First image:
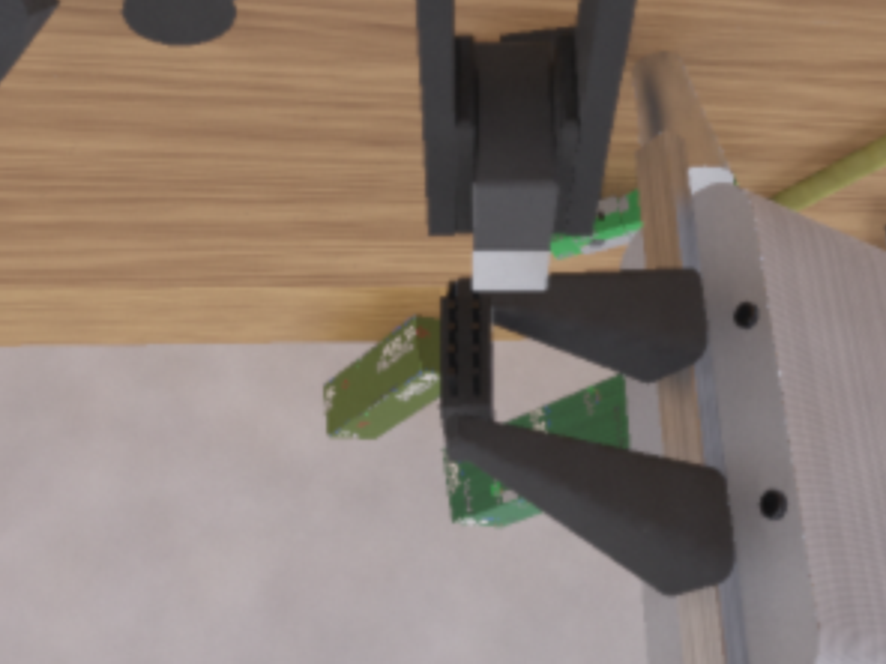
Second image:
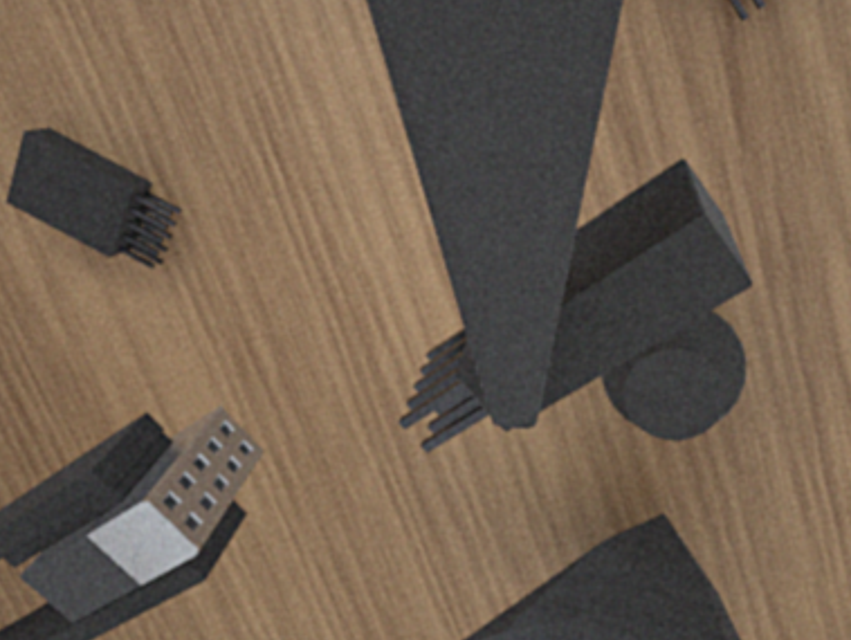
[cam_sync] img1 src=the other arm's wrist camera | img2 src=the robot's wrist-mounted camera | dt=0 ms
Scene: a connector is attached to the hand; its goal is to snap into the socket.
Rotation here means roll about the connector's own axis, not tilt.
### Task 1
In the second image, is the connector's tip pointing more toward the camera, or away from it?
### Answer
away
